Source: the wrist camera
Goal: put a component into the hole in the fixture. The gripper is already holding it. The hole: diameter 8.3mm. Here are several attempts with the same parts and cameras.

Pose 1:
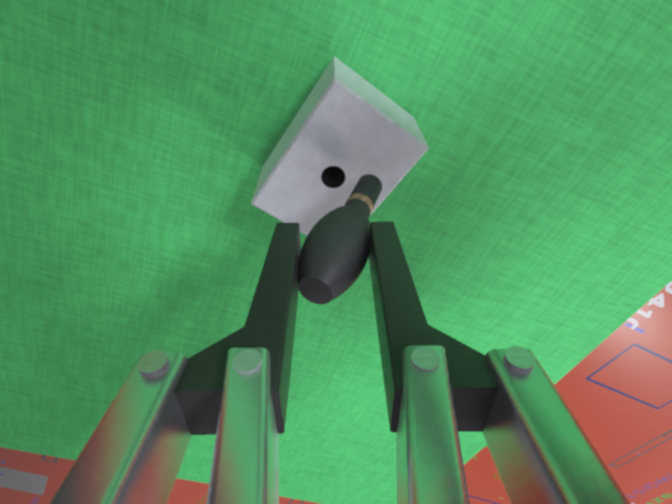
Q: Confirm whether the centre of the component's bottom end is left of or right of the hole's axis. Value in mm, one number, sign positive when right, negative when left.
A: 11.9

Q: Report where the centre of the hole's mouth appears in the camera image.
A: (333, 177)

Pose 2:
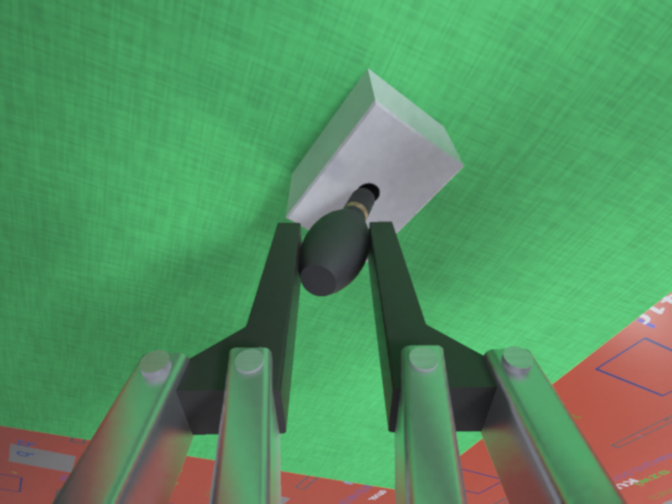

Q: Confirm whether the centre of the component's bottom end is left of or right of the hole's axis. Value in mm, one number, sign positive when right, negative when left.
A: -2.0

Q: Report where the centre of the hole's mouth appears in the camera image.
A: (368, 193)

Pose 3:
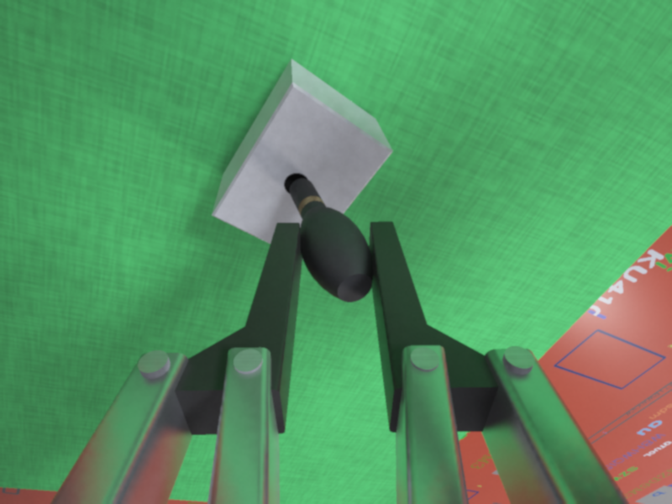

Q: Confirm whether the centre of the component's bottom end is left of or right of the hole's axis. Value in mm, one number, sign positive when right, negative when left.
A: 1.4

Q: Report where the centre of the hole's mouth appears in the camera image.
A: (296, 184)

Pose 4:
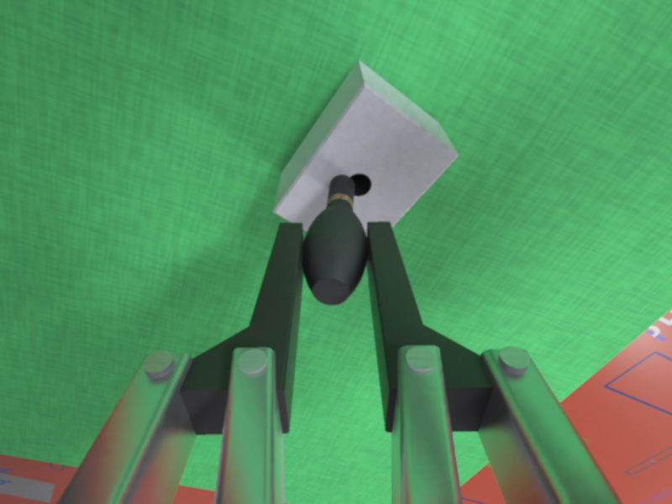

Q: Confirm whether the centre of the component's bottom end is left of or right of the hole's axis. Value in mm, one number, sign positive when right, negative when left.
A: -5.5

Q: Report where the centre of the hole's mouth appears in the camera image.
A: (358, 185)

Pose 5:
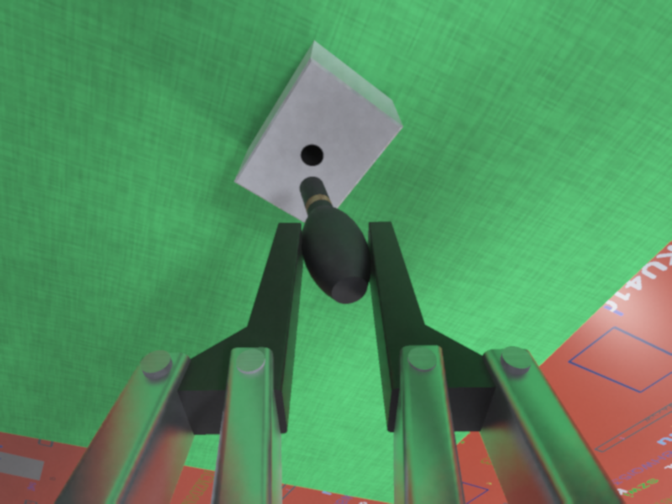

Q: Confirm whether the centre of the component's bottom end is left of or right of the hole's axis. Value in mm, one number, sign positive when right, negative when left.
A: 0.7

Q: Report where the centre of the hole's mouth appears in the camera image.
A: (312, 155)

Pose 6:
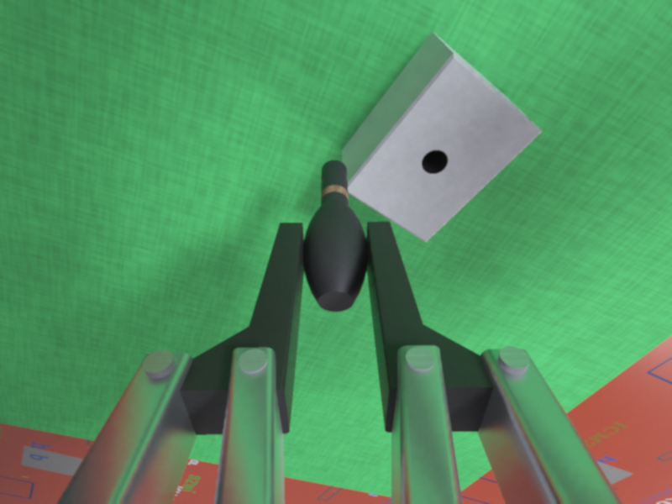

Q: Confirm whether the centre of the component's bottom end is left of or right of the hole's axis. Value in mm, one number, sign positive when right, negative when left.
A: -31.3

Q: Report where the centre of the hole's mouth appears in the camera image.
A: (434, 162)

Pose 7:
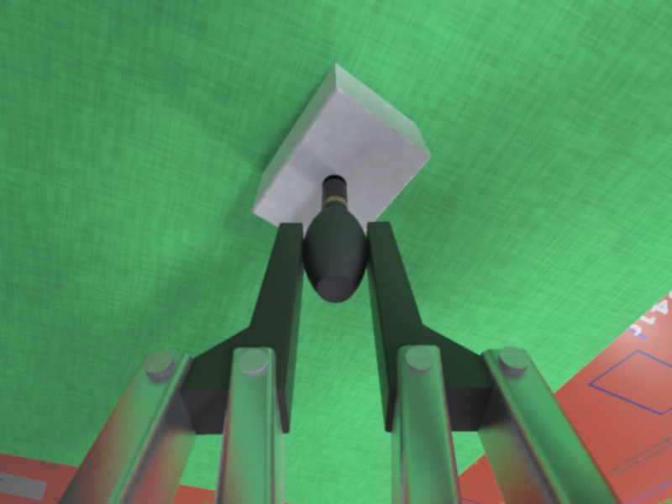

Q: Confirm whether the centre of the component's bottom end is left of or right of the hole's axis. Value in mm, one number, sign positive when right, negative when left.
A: 0.0

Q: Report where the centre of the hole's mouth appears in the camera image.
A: (334, 185)

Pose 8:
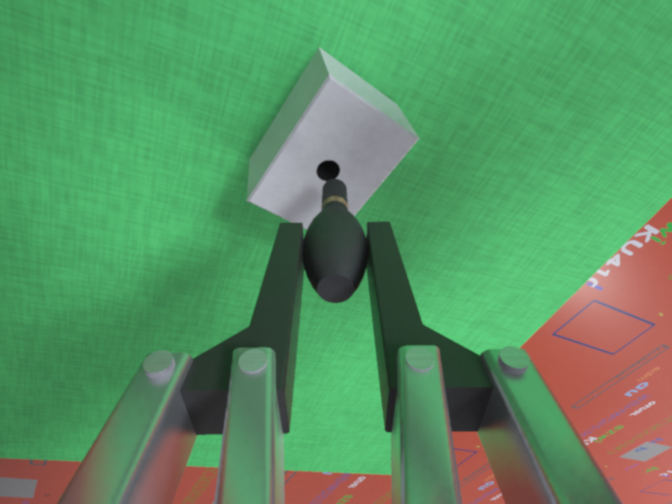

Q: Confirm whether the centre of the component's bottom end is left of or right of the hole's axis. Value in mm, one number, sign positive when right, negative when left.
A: 0.6

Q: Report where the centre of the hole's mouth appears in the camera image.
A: (328, 170)
